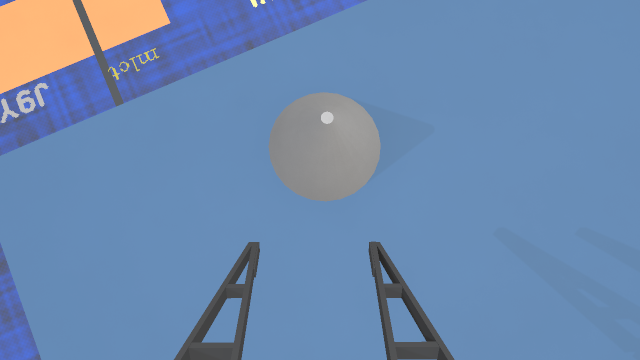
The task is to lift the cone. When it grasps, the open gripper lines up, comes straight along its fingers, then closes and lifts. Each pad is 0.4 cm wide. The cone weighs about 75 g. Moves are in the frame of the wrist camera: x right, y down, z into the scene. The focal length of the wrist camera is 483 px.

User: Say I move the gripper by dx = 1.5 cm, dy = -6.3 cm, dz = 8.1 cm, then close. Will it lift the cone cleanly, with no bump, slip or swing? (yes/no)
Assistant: no

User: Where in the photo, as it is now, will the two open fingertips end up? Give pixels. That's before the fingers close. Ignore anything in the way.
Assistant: (307, 108) and (382, 108)

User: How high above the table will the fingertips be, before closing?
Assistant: 4.7 cm

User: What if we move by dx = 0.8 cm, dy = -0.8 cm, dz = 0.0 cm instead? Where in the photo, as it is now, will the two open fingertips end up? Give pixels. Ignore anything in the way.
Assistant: (281, 225) and (390, 225)

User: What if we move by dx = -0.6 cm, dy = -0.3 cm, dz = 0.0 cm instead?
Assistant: (244, 237) and (353, 237)

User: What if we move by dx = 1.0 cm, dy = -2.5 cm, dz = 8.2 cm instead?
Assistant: (297, 178) and (372, 178)

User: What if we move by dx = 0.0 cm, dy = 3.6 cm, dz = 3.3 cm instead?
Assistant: (269, 318) and (361, 318)

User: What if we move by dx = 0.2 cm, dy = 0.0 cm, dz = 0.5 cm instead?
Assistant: (265, 244) and (371, 244)

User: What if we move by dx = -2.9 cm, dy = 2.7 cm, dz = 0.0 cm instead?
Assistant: (179, 319) and (289, 319)

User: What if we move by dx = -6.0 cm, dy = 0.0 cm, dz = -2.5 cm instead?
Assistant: (57, 257) and (185, 257)
